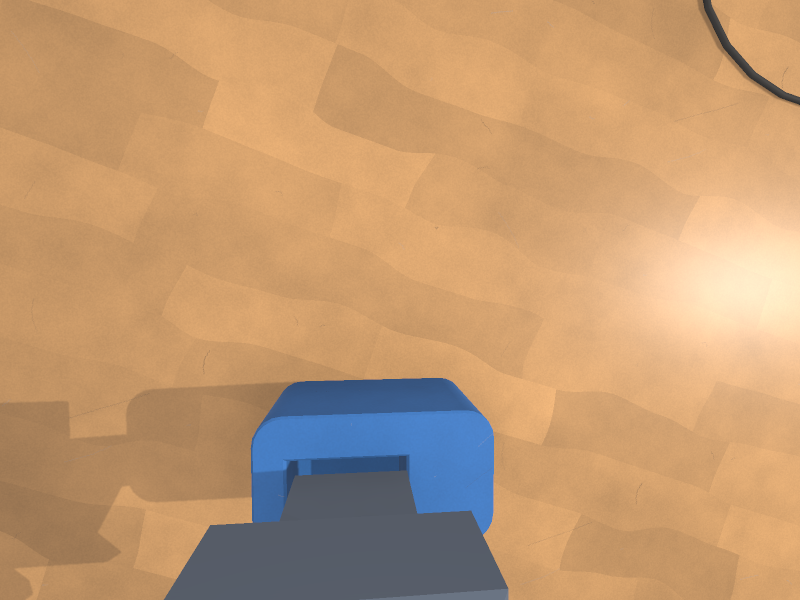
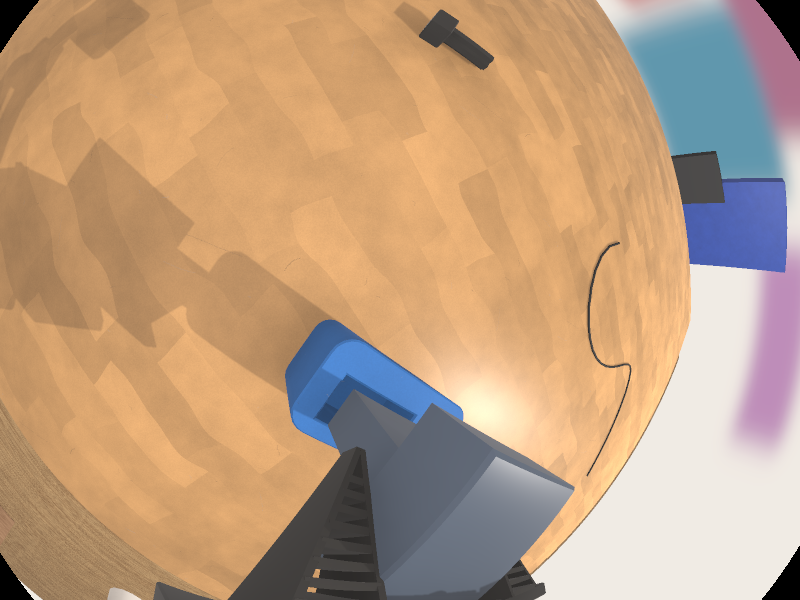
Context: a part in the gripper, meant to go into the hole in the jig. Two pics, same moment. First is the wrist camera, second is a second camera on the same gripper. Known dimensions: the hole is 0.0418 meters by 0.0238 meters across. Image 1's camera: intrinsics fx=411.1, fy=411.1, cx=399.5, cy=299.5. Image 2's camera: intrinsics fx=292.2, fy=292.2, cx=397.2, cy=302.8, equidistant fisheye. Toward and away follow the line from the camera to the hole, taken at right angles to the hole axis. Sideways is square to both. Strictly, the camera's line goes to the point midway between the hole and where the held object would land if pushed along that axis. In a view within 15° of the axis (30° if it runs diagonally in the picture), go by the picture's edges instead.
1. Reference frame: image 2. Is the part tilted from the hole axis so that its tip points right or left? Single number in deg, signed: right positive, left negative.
0
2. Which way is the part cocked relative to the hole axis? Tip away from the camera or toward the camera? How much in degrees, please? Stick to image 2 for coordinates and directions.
0°
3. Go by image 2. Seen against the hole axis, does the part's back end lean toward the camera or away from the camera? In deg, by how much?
0°
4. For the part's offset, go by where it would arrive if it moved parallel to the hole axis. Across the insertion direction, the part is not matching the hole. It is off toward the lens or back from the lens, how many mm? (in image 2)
Back from the lens, 1.6 mm.
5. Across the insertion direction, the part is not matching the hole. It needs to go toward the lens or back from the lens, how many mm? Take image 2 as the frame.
Toward the lens, 1.6 mm.
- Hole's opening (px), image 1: [347, 493]
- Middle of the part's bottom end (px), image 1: [351, 501]
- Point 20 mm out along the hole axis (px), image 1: [345, 527]
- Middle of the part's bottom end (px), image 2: [374, 425]
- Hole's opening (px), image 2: [368, 418]
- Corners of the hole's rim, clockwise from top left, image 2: [346, 375], [415, 415], [387, 453], [315, 418]
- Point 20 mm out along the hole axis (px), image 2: [384, 440]
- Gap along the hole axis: 5.0 mm
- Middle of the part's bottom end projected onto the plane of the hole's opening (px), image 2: [370, 420]
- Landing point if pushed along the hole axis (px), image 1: [352, 493]
